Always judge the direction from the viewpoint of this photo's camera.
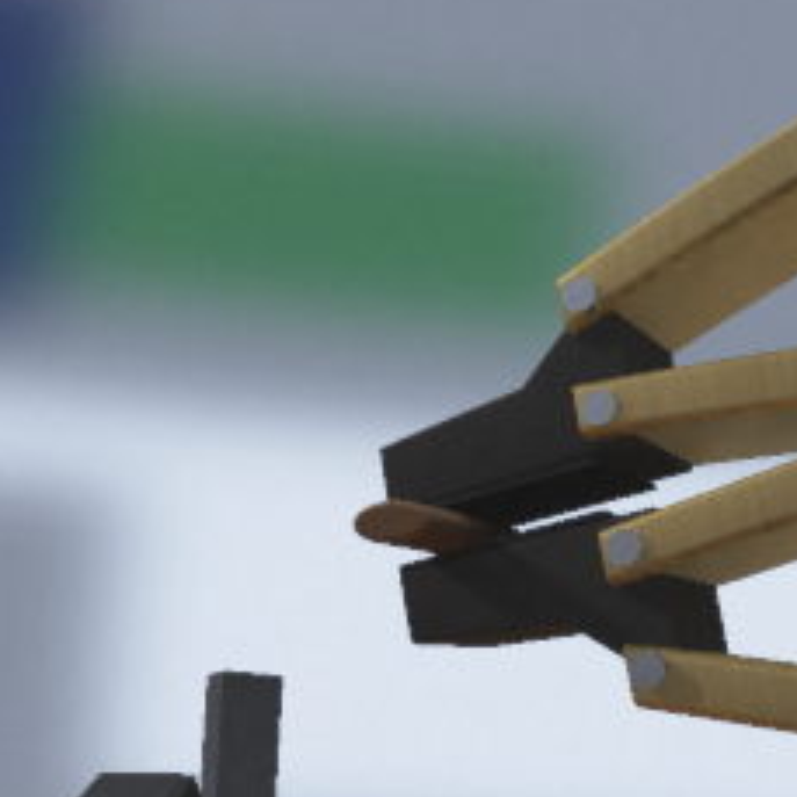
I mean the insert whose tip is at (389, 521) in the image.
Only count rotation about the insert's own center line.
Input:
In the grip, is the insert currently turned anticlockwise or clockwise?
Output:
clockwise

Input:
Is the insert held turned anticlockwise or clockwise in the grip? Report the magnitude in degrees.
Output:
clockwise, 13 deg
